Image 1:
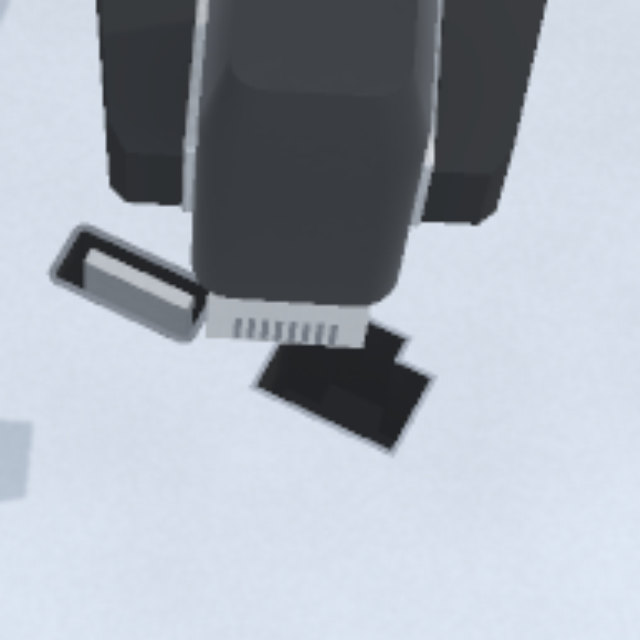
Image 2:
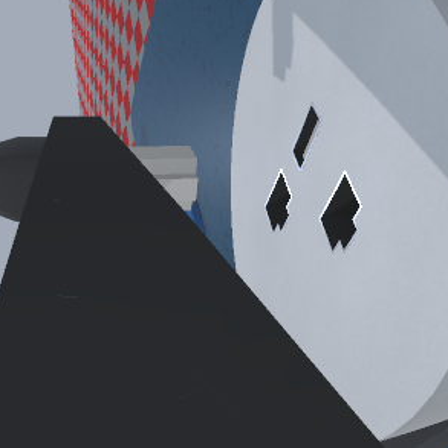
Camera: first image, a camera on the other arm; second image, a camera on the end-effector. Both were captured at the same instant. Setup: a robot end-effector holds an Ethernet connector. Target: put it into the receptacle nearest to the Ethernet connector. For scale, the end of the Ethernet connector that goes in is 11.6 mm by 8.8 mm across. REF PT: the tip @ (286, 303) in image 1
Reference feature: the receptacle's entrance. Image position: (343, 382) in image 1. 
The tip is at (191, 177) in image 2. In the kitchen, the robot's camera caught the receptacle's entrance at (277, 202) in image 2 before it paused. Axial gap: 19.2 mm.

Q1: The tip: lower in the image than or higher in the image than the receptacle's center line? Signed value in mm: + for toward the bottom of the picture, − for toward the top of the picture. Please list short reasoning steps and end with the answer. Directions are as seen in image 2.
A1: Tip at (191, 177), receptacle at (277, 202)
Gap along the axis ≈ 19.2 mm
Pushed straight in, it lands at (277, 174)
Its miss has a component of 28.0 px toward the top of the picture
Scale that way ≈ 4.67 px/mm
Offset = 28.0 / 4.67 = 6.0 mm
So: -6.0
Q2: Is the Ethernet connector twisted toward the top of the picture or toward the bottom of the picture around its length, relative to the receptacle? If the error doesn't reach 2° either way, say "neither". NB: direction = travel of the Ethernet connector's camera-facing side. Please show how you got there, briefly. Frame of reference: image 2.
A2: Across its tip, its midline runs from (188, 202) to (194, 151)
Matched to the receptacle, that would run from (186, 195) to (196, 158)
So it's rolled about 23° toward the top of the picture
So: up
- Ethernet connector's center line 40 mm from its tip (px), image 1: (323, 21)
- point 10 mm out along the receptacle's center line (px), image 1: (352, 330)
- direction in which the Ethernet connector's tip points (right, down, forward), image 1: [0.09, 0.33, 0.94]
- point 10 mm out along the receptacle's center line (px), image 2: (233, 204)
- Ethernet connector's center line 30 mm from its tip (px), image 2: (43, 178)
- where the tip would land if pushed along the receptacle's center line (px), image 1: (273, 405)
